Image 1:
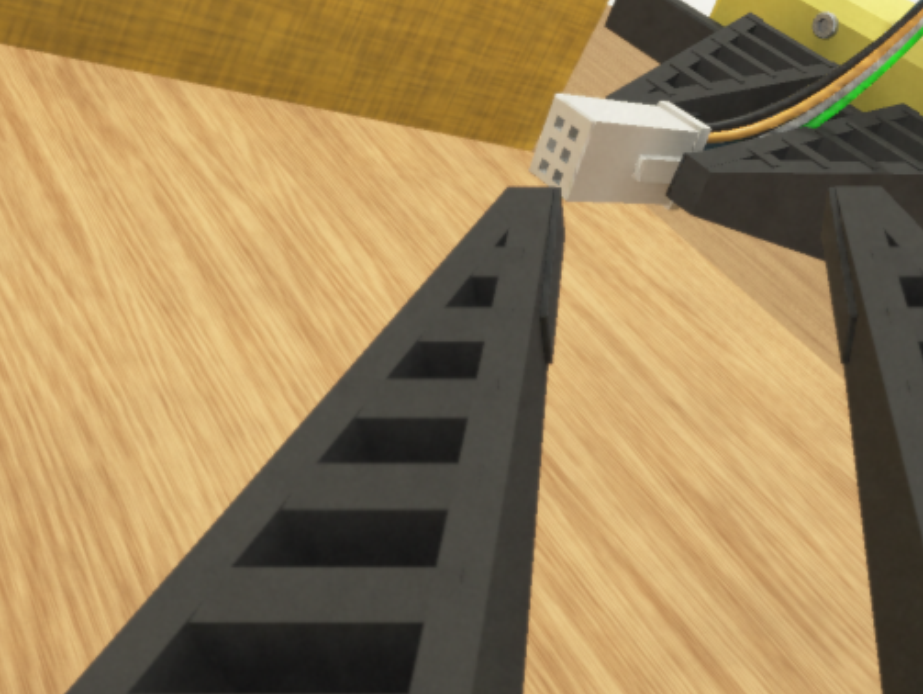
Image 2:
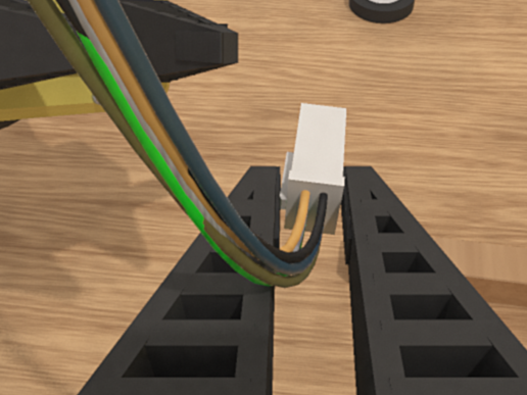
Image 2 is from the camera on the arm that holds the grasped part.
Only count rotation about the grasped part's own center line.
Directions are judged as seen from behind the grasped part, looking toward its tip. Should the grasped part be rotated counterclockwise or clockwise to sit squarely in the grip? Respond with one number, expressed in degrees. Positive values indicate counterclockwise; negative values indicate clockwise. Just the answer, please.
+4

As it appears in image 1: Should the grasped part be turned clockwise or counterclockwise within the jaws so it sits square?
Clockwise
